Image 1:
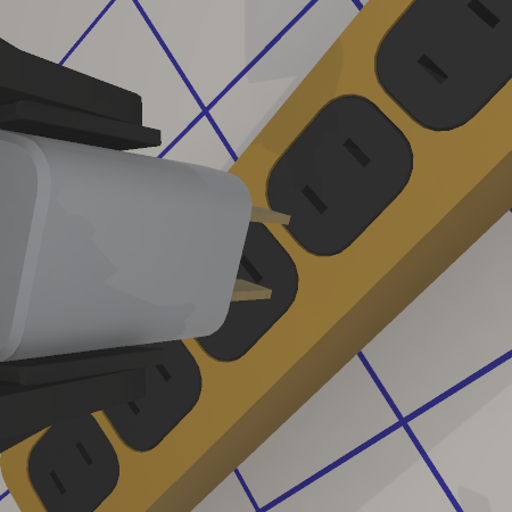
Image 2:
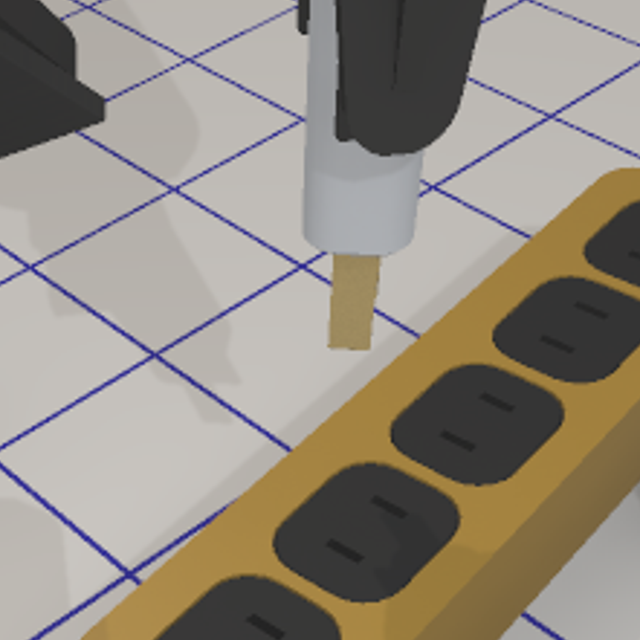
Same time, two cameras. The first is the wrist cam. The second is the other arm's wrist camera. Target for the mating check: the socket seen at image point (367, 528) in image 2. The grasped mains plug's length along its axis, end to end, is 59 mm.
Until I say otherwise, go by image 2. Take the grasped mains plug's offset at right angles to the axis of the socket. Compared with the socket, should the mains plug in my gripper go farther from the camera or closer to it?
It should go closer to the camera.

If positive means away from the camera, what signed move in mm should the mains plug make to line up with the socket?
-15 mm

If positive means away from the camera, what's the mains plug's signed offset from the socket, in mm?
+15 mm

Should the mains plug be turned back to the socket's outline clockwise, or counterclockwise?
clockwise

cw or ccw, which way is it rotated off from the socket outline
ccw

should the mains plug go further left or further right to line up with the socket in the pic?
further right

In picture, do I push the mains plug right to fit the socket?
Yes

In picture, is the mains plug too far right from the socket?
No

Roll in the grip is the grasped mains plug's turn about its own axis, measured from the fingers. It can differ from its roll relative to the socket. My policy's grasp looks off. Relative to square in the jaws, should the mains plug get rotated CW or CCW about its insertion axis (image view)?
CCW

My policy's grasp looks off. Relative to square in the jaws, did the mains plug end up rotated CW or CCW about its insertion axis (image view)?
CW
